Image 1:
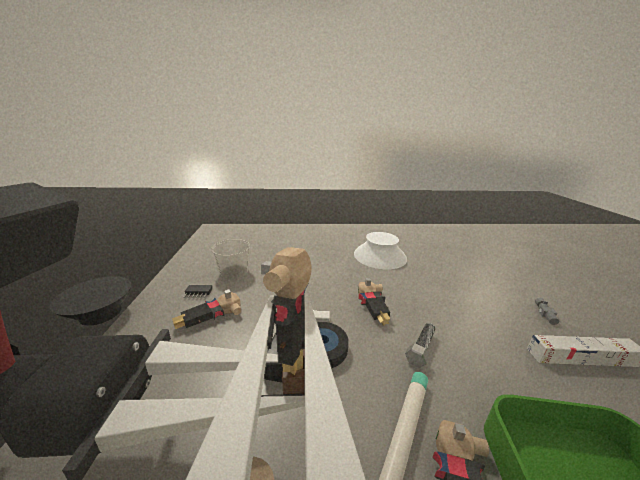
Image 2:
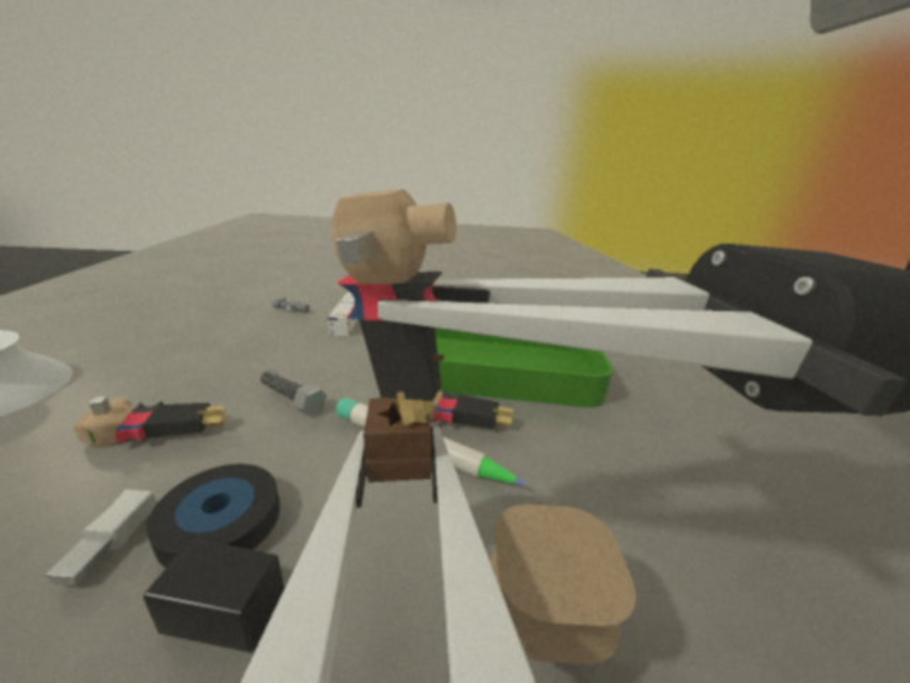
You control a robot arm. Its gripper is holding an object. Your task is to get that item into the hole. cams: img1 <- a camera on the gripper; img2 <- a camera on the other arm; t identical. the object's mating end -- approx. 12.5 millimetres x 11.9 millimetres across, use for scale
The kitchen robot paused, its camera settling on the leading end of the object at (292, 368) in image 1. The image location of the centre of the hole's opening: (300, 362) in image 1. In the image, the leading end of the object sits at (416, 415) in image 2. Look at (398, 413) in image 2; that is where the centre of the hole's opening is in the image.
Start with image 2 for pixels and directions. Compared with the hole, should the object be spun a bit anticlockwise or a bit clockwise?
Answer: anticlockwise
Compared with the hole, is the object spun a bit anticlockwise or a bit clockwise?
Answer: clockwise
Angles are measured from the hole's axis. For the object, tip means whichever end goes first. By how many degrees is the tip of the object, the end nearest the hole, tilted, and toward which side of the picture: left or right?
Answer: 7.8° to the right
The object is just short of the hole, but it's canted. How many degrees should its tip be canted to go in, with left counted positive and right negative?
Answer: +7.8°
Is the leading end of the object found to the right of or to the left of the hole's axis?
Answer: right
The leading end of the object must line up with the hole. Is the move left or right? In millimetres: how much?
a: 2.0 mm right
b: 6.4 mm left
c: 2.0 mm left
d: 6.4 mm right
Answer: b
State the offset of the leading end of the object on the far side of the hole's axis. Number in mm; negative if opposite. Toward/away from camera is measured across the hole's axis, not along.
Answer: -5.4
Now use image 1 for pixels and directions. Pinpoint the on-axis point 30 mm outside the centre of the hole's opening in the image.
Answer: (300, 324)
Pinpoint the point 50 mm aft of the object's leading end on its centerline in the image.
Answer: (291, 293)
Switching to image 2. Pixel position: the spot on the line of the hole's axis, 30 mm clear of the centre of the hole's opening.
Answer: (394, 339)
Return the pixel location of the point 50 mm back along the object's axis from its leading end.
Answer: (389, 280)
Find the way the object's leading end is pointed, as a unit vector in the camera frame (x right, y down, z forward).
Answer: [0.12, 0.89, 0.43]
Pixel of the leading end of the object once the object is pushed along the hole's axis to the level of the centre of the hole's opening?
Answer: (416, 420)
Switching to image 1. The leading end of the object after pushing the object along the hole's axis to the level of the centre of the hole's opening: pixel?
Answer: (292, 371)
